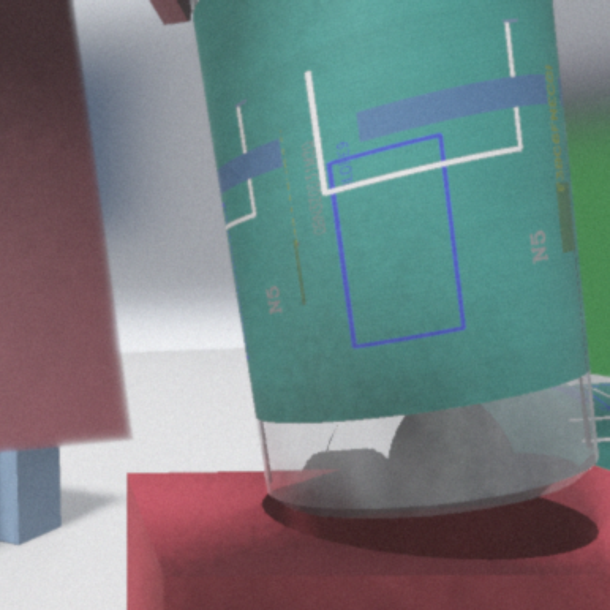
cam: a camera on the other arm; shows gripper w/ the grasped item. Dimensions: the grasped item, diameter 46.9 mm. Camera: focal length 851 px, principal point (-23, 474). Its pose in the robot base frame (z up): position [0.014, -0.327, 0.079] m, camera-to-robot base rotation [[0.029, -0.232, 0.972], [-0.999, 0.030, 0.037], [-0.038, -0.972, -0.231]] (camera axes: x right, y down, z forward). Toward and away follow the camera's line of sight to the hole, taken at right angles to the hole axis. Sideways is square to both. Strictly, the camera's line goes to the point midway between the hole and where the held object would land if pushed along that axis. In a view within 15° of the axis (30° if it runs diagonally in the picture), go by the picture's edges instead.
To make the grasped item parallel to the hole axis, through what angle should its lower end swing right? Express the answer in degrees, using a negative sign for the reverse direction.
-11
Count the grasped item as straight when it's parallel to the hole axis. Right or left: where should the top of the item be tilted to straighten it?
right
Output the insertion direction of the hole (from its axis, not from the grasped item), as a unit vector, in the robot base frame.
[0.00, 0.00, -1.00]
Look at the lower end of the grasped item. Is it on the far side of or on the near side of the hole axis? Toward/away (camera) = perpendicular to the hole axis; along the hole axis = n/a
near side
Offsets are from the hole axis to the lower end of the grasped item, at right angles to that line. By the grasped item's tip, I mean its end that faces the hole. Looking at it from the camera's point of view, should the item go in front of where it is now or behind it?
behind
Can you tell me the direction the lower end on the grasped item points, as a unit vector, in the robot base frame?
[-0.09, -0.16, -0.98]
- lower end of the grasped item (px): (420, 482)
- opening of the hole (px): (417, 510)
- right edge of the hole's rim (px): (597, 526)
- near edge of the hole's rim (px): (413, 555)
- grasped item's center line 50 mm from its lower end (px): (379, 166)
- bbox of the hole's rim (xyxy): [262, 476, 597, 559]
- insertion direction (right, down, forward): [0.04, 0.97, 0.23]
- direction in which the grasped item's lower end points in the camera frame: [0.20, 0.97, 0.14]
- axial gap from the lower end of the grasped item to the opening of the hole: 5.9 mm
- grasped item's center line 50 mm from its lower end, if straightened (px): (448, 154)
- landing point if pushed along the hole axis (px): (417, 517)
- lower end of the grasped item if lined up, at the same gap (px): (420, 476)
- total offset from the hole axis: 3.9 mm
